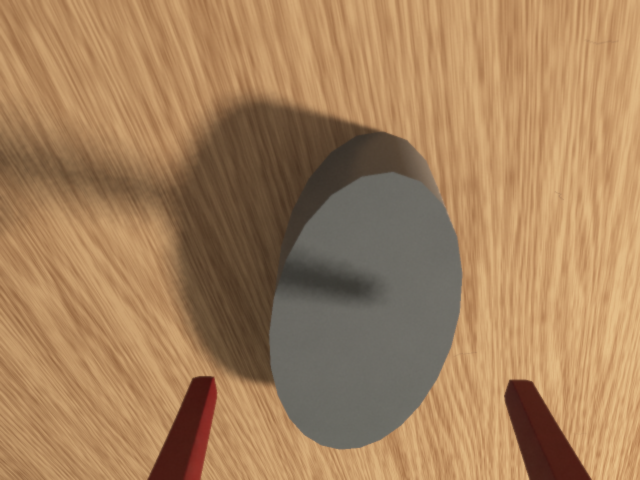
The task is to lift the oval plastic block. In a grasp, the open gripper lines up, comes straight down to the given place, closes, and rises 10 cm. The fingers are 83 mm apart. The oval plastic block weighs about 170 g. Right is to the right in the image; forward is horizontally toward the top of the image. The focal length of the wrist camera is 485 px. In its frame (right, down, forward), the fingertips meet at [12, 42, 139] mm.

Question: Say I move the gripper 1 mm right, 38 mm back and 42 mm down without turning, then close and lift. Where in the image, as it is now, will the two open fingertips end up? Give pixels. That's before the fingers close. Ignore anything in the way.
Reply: [249, 362] and [456, 364]

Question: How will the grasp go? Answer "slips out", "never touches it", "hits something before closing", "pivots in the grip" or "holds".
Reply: holds

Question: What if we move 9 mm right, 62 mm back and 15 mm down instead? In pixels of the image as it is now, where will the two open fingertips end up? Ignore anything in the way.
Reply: [267, 460] and [484, 462]
